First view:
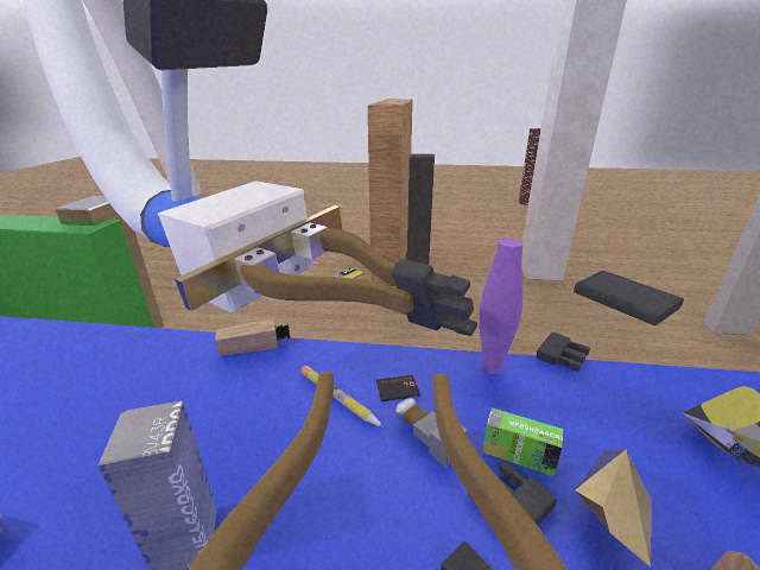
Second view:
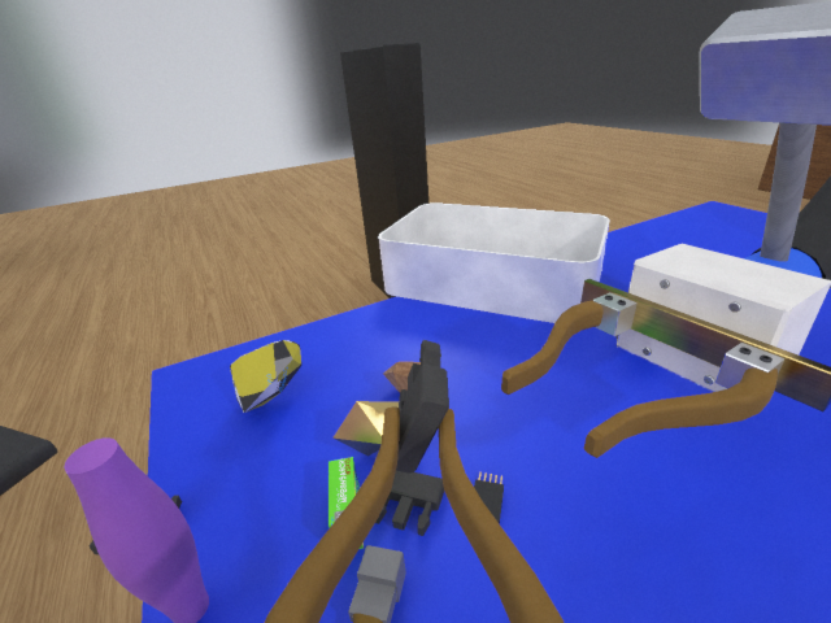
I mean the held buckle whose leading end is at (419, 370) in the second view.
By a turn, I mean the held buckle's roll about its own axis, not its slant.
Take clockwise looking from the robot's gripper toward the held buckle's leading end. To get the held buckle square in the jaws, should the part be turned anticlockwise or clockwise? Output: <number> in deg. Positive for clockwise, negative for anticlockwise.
-18
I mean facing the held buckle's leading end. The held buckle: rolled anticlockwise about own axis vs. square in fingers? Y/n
Yes
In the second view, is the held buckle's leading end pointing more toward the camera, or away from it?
Away
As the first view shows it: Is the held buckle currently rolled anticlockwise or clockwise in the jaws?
Anticlockwise
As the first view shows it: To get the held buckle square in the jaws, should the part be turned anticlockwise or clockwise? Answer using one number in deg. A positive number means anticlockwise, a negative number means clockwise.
-18
